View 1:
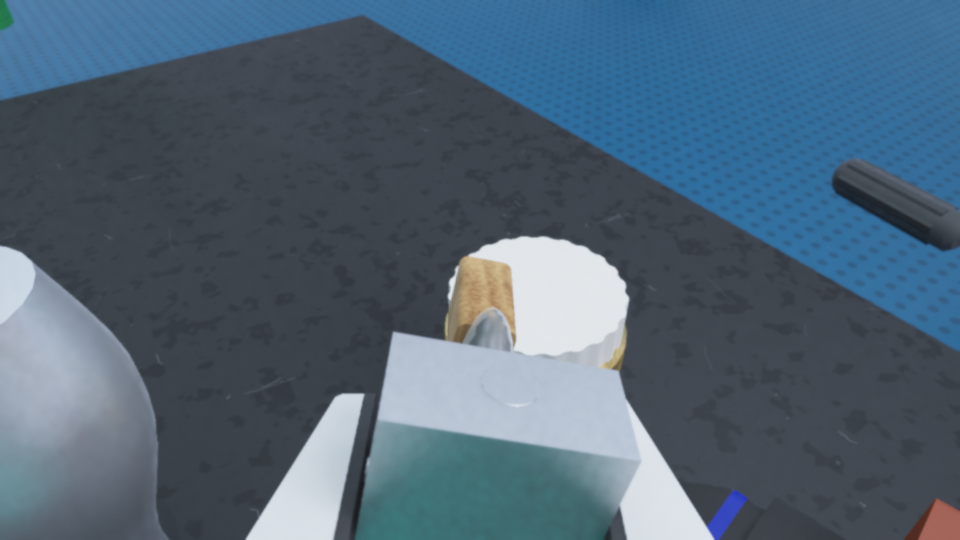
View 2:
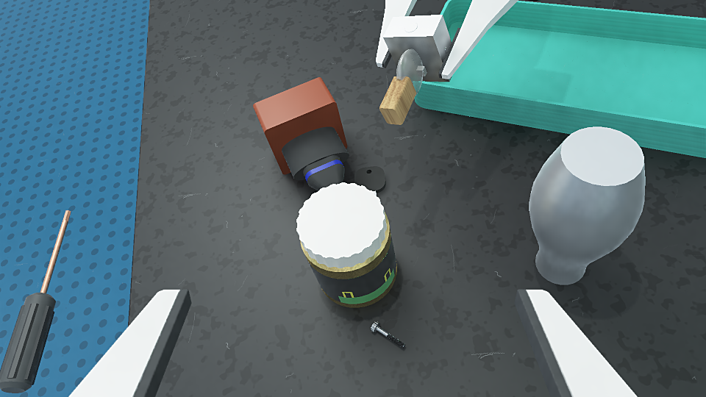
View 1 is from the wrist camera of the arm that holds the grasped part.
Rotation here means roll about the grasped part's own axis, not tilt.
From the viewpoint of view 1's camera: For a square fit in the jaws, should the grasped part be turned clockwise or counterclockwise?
Counterclockwise
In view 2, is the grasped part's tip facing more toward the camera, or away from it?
Toward
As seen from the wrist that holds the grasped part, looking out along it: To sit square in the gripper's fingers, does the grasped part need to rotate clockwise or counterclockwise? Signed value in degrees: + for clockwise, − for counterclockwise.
-12
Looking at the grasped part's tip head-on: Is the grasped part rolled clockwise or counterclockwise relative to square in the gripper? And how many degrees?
12° counterclockwise
